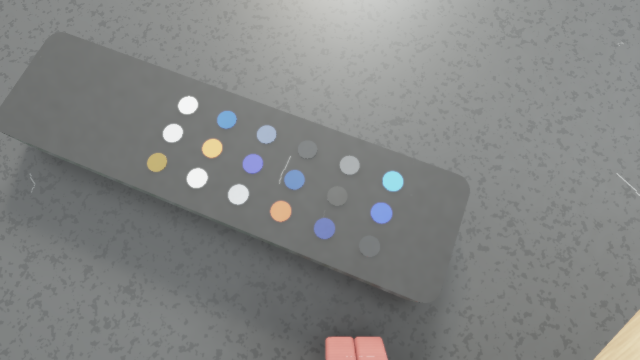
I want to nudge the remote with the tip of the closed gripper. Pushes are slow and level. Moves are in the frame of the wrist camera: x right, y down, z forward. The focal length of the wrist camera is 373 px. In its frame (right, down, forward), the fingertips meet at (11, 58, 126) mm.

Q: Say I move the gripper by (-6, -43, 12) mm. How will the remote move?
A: It slides, and turns counterclockwise by about 15° (seen from above).

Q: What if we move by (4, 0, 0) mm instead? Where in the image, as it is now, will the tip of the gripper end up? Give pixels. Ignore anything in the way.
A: (364, 352)
